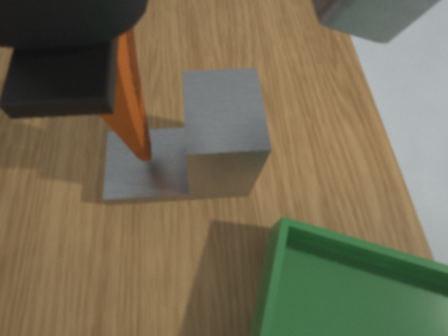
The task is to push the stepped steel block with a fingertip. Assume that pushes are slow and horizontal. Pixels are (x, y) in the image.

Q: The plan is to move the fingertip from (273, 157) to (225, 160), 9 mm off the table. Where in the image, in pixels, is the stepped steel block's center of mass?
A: (203, 146)

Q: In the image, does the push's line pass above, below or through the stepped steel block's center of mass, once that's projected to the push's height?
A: Through it

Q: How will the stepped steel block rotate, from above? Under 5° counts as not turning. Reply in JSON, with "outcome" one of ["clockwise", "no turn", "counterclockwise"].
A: {"outcome": "no turn"}
